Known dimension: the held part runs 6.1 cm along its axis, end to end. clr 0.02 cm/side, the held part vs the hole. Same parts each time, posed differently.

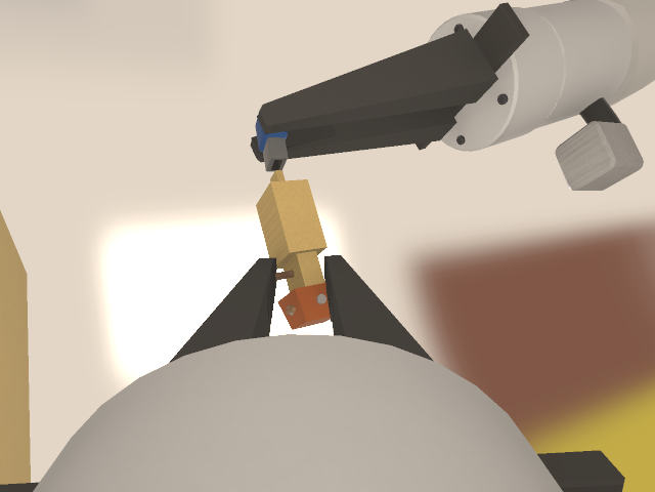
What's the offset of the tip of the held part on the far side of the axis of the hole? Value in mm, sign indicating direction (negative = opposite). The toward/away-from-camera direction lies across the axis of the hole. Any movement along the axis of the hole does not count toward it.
1.1
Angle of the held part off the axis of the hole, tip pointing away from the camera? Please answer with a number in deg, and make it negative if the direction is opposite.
-3
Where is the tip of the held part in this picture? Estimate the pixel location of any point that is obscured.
[276, 174]
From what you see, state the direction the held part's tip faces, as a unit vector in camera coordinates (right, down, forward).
[-0.27, -0.93, 0.26]

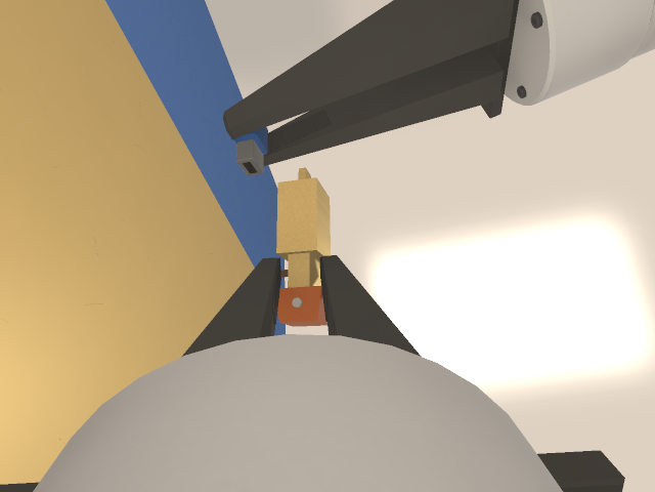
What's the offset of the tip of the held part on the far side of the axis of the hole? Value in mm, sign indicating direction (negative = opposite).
0.8
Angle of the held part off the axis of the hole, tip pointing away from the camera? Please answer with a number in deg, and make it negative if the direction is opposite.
-8
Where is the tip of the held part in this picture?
[304, 171]
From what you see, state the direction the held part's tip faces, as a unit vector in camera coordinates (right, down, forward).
[-0.01, -0.96, 0.28]

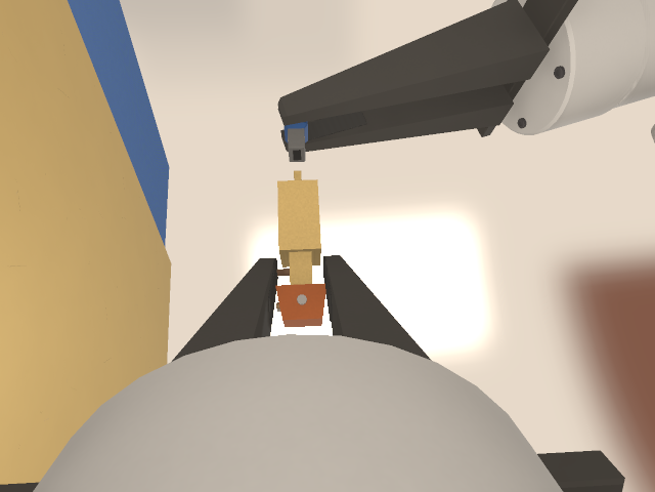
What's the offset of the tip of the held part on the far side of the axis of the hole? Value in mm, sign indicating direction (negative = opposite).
0.0
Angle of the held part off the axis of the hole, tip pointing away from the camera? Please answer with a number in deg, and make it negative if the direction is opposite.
0
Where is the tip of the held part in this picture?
[297, 174]
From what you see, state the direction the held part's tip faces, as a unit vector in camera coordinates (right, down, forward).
[-0.05, -0.94, 0.35]
